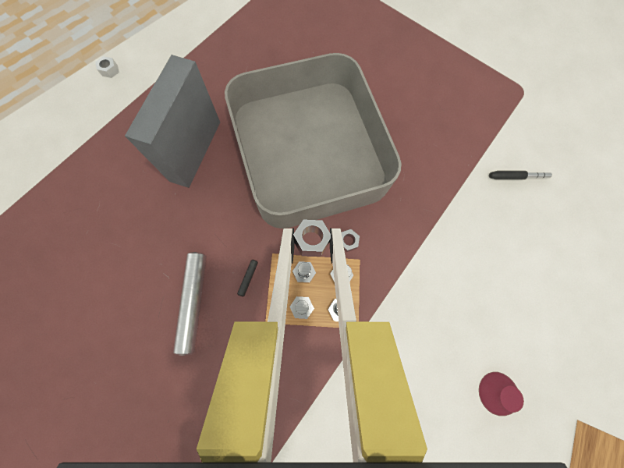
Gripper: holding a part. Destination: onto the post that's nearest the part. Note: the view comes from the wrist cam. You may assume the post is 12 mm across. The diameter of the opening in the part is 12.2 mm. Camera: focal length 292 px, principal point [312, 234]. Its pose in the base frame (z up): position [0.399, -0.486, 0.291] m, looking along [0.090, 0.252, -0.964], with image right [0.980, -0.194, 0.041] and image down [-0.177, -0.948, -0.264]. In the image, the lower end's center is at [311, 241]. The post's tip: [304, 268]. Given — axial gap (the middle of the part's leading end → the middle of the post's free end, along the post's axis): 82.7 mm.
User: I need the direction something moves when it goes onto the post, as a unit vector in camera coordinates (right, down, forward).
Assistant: [-0.04, 0.26, 0.96]

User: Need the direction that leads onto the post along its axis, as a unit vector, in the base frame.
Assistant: [0.00, 0.00, -1.00]

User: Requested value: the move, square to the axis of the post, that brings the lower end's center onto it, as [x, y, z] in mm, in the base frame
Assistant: [-3.3, -3.3, 0.0]

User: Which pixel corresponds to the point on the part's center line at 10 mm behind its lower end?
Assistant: [312, 235]

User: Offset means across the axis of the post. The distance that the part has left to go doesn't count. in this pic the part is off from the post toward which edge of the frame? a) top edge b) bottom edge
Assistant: a

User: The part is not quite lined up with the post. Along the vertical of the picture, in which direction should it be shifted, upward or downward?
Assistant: Downward

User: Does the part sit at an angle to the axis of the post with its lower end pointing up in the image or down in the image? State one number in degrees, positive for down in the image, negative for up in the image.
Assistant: 7

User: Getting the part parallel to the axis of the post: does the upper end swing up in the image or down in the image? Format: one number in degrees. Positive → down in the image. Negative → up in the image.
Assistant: 7

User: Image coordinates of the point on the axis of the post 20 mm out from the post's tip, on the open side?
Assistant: [305, 264]

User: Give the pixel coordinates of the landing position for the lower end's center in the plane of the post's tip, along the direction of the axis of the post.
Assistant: [307, 264]

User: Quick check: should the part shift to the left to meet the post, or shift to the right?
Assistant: It should shift to the left.

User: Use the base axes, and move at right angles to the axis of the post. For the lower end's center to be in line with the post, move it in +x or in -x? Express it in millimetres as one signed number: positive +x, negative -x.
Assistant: -3

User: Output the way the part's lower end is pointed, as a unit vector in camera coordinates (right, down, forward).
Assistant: [-0.08, 0.38, 0.92]

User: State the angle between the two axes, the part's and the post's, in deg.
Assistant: 7°
